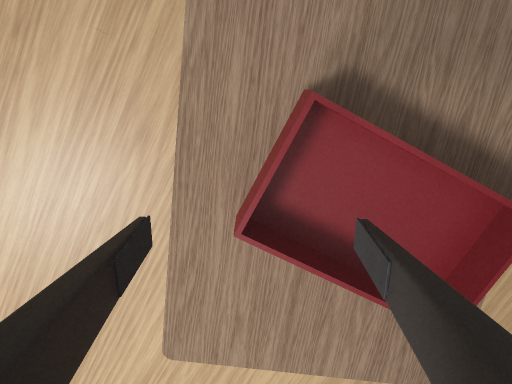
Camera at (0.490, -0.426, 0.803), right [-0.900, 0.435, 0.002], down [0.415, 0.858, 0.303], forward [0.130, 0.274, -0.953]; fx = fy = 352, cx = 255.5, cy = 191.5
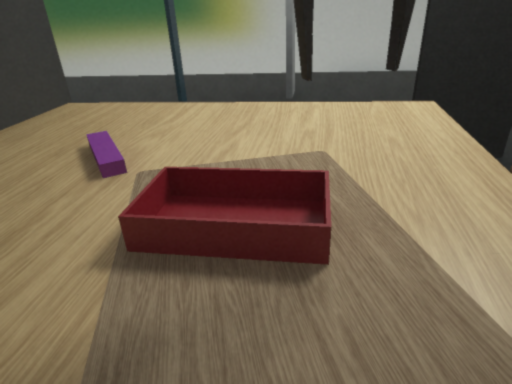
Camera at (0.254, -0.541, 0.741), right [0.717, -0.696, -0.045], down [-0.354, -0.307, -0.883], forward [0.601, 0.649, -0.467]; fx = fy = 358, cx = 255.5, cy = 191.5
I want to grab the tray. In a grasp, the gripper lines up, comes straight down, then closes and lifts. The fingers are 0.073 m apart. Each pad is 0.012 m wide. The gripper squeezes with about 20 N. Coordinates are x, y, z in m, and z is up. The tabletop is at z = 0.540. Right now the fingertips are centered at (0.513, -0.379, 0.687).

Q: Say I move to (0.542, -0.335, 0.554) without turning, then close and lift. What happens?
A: It's held firmly, and lifts cleanly.

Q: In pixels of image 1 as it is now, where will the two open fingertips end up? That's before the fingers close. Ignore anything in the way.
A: (196, 222) and (292, 224)
